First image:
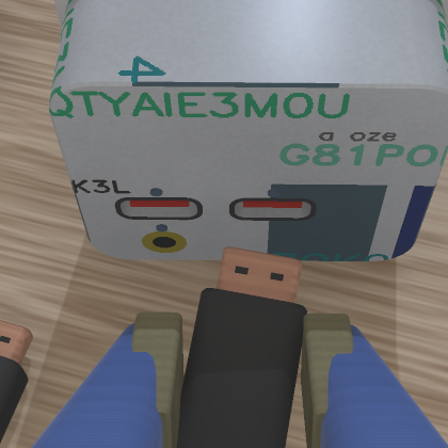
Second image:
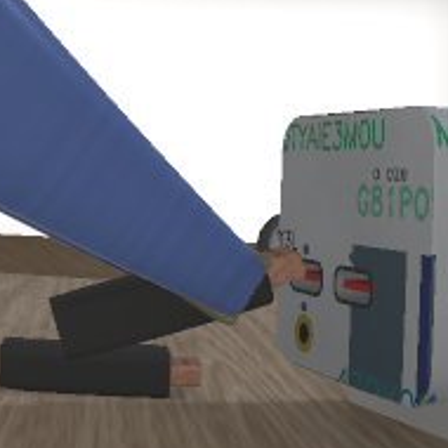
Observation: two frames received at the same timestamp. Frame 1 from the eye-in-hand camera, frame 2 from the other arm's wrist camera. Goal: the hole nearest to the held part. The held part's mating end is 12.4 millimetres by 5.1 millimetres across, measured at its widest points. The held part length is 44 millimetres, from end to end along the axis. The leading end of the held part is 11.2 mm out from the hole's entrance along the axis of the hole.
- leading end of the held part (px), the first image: [263, 255]
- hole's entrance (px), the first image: [272, 209]
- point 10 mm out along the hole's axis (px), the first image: [273, 262]
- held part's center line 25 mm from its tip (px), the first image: [233, 420]
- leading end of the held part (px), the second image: [294, 260]
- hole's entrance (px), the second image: [352, 286]
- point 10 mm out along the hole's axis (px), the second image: [303, 288]
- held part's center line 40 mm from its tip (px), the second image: [79, 322]
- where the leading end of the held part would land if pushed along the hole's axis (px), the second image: [348, 259]
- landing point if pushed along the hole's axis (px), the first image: [262, 194]

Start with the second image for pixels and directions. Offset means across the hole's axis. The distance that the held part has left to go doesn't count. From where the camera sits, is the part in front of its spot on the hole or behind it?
behind

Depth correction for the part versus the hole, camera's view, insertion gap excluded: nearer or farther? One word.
nearer

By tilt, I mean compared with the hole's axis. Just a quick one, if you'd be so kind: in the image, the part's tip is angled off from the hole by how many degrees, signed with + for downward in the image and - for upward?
-16.6°

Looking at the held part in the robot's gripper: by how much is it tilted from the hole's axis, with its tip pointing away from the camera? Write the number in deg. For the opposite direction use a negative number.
-12.7

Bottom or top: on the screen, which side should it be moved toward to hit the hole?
bottom

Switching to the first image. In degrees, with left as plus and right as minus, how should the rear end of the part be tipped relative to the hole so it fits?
-10.8°

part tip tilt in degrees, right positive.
10.8
